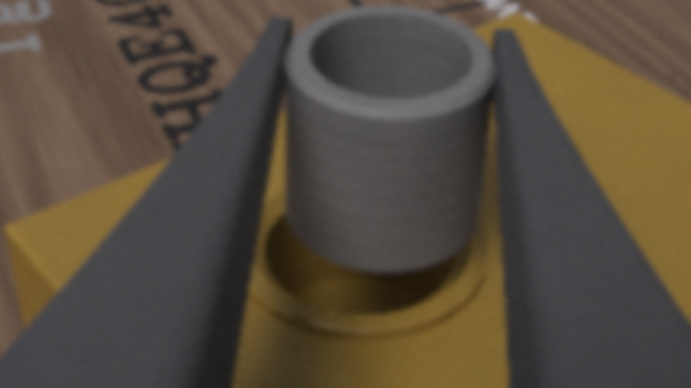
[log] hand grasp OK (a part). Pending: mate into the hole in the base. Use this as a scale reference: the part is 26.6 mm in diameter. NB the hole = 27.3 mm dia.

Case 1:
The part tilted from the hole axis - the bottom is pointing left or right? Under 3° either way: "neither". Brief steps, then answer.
Bottom at (382, 207)
20 mm back along its center line: (389, 84)
If it were straight, that would be at (389, 84)
The difference has a component of 0.2 px left
At about 7.87 px/mm, that's 0.2 / 7.87 = 0.0 mm
Its tail end leans asin(0.0 / 20) = 0° that way
=> neither
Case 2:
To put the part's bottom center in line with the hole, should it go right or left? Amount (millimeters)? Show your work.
Bottom at (382, 207), hole at (360, 238)
Gap along the axis ≈ 7.1 mm
Pushed straight in, it lands at (380, 246)
Its miss has a component of 20.1 px right
Scale that way ≈ 7.11 px/mm
Offset = 20.1 / 7.11 = 2.8 mm
=> Left, 2.8 mm
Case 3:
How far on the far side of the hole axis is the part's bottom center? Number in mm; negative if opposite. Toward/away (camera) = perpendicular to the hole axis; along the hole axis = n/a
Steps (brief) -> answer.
Bottom at (382, 207), hole at (360, 238)
Gap along the axis ≈ 7.1 mm
Pushed straight in, it lands at (380, 246)
Its miss has a component of 6.5 px towards the camera
Scale that way ≈ 4.59 px/mm
Offset = 6.5 / 4.59 = 1.4 mm
=> -1.4
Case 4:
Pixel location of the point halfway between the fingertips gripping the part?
(392, 37)
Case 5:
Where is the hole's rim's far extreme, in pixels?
(364, 180)
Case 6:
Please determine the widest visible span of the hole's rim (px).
193 px
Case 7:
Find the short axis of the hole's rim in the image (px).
124 px
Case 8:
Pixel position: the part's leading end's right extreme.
(479, 211)
